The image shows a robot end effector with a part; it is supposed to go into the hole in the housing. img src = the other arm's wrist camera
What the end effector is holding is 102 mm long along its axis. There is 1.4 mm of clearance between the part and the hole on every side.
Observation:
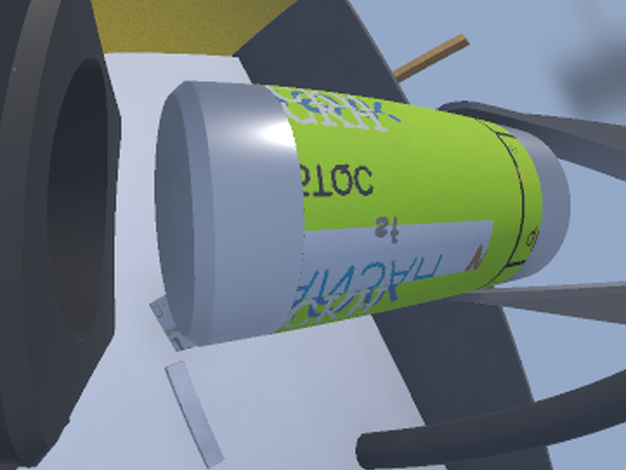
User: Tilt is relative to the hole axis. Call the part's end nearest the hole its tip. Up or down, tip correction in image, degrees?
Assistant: Up 5°
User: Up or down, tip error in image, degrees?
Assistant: Down 5°
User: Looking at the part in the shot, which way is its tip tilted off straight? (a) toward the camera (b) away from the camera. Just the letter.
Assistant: a
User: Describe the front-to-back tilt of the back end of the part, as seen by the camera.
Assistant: Leaning away from the camera
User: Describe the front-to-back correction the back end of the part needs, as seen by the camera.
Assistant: Leaning toward the camera
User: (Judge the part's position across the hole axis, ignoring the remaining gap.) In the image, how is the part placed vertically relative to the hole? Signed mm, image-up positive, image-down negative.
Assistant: -2.5 mm
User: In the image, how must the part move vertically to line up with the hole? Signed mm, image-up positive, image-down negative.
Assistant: +2.5 mm
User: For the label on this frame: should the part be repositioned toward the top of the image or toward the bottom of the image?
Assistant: Top
